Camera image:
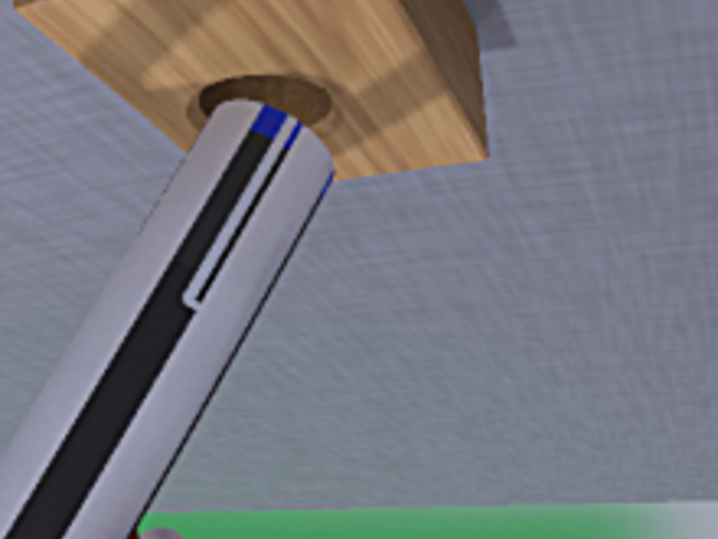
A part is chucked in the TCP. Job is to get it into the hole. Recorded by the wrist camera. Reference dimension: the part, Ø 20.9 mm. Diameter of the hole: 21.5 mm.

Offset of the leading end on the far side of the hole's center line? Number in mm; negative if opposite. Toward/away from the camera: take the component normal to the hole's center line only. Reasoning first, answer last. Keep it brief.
Leading end at [272, 147], hole at [265, 114]
Gap along the axis ≈ 8.2 mm
Pushed straight in, it lands at [271, 100]
Its miss has a component of 14.0 px closer to the camera
Scale that way ≈ 3.0 px/mm
Offset = 14.0 / 3.0 = 4.7 mm
Answer: -4.7
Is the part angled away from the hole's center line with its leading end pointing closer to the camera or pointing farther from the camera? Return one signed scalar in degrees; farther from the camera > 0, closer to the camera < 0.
8
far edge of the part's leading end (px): [268, 182]
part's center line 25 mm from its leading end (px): [198, 274]
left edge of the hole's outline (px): [198, 113]
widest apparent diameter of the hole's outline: 134 px
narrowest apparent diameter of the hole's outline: 63 px
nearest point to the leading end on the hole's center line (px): [265, 160]
